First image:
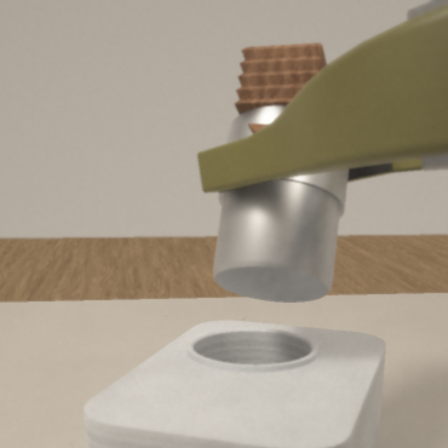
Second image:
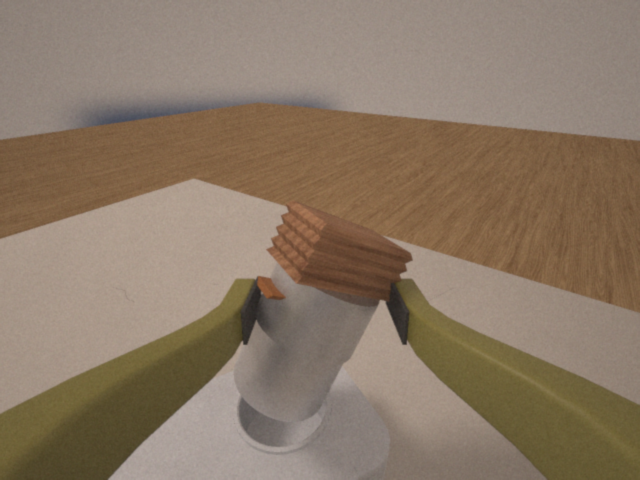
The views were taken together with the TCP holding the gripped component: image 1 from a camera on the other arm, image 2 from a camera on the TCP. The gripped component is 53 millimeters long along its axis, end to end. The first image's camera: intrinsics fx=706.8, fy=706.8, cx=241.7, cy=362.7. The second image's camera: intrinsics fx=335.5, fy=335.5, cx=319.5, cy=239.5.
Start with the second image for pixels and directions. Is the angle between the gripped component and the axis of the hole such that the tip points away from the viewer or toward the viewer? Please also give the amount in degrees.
Toward, 12.4 degrees
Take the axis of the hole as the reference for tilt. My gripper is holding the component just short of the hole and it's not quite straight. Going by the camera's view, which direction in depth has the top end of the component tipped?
Away from the camera
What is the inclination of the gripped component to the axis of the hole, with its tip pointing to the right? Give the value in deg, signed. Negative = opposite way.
-27.2
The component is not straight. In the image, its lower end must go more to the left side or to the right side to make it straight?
right
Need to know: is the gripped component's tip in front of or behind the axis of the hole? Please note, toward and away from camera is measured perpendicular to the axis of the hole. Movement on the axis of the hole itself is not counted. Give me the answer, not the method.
In front
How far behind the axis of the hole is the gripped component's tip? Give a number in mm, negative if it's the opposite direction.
-6.0
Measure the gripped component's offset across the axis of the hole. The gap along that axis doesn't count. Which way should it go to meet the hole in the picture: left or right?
Right
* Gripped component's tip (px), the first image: (271, 285)
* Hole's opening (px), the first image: (252, 345)
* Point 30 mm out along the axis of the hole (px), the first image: (254, 223)
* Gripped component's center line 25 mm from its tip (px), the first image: (283, 187)
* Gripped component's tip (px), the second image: (277, 385)
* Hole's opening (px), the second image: (282, 401)
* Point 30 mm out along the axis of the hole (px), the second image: (277, 336)
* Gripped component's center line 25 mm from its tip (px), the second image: (311, 314)
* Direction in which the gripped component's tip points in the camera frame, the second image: [-0.42, 0.89, 0.18]
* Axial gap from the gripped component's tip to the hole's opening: 16.1 mm
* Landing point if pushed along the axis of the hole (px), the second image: (280, 418)
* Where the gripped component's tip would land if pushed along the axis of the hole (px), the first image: (269, 351)
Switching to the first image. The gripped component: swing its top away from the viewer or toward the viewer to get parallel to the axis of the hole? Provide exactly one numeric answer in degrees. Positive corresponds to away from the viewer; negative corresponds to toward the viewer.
-29.3
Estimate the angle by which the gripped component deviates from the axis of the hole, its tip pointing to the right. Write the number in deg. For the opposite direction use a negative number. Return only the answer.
-5.5
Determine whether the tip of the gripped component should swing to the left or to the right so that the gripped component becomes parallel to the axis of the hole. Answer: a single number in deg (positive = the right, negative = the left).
5.5
